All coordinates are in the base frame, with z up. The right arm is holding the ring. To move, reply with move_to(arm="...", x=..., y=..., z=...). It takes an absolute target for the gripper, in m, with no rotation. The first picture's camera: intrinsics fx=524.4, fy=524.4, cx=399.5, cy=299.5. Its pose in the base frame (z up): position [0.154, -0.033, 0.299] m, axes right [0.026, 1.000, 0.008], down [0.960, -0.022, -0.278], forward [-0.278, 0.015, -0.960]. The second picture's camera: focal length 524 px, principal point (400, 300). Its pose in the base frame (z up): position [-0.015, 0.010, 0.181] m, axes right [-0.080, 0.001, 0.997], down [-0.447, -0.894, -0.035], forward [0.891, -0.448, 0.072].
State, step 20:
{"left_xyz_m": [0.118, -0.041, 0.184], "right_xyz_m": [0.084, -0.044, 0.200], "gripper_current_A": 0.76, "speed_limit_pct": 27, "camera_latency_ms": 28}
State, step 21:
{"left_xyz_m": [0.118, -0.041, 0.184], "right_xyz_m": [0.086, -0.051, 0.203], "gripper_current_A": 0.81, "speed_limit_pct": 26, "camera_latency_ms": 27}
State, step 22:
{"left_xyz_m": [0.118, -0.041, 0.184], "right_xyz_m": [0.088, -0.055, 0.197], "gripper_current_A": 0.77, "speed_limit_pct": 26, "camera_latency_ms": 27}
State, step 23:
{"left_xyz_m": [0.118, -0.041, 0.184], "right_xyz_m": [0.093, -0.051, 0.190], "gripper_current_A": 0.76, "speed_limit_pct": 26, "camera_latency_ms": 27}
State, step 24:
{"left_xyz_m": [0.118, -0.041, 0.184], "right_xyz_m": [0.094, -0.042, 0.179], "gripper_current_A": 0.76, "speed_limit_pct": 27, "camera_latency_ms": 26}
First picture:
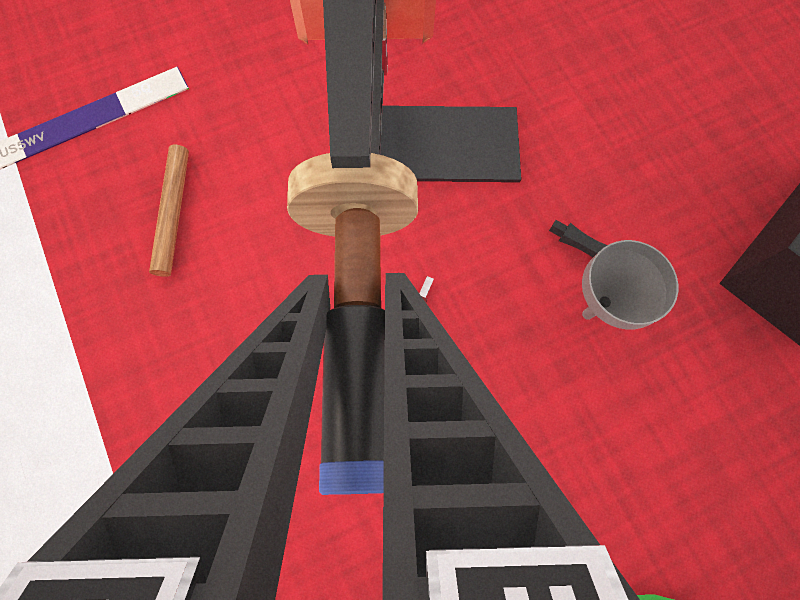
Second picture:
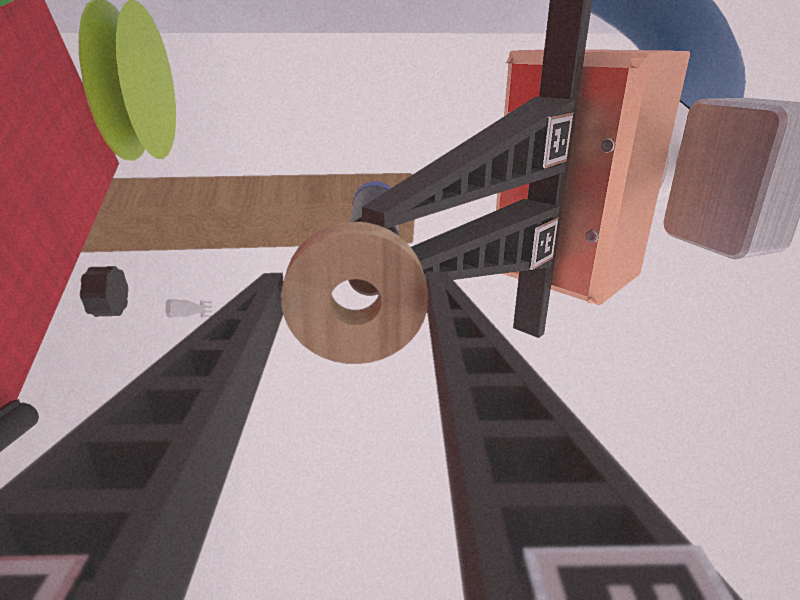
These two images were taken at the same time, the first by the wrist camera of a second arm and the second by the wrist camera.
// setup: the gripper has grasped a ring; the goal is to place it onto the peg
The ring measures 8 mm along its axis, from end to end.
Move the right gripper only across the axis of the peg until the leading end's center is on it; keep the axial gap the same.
move_to(arm="right", x=0.094, y=-0.041, z=0.182)

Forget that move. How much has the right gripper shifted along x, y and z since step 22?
[0.006, 0.013, -0.018]

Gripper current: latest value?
0.76 A
